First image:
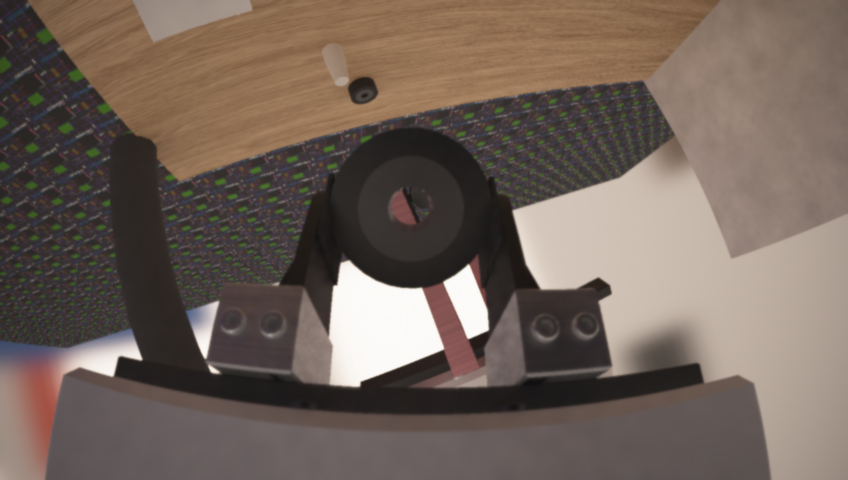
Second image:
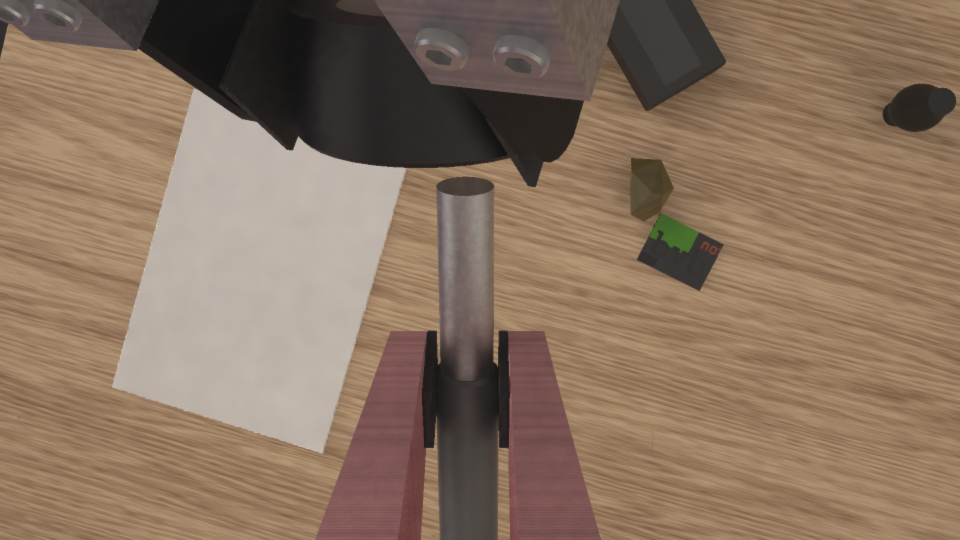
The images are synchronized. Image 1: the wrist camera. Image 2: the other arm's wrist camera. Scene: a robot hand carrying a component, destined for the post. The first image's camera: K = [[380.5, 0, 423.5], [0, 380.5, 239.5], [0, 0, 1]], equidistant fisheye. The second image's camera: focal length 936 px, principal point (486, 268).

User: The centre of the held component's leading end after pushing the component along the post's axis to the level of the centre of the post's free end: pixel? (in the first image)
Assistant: (410, 204)
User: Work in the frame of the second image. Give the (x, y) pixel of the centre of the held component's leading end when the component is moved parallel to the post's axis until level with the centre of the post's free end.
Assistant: (430, 188)
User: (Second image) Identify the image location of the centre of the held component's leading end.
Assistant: (428, 129)
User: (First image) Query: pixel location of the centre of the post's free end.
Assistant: (425, 194)
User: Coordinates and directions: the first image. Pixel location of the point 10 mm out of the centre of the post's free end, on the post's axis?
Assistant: (427, 194)
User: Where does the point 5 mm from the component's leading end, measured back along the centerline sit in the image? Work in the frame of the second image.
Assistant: (427, 95)
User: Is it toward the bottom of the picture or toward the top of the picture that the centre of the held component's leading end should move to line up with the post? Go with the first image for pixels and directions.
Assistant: Up
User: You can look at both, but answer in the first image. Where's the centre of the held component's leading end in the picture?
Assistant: (410, 205)
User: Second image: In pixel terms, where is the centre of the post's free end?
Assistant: (465, 186)
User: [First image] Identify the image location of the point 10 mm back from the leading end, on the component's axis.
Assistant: (410, 207)
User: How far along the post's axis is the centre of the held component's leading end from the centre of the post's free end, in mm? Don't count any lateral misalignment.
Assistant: 9 mm
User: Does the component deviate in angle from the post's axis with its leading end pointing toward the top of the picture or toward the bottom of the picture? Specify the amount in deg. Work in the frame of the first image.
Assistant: 0°
